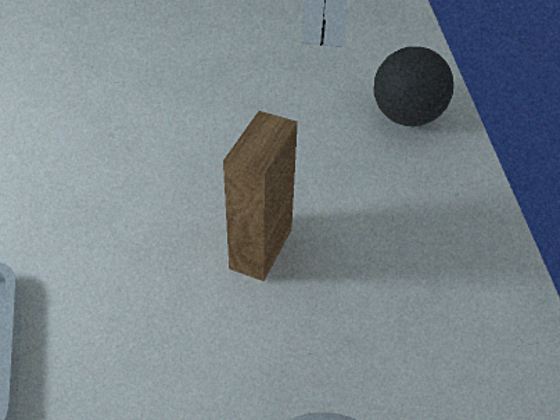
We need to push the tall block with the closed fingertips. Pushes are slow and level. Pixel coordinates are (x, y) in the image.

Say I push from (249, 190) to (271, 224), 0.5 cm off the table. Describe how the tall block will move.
It slides, and turns clockwise by about 15° (seen from above).
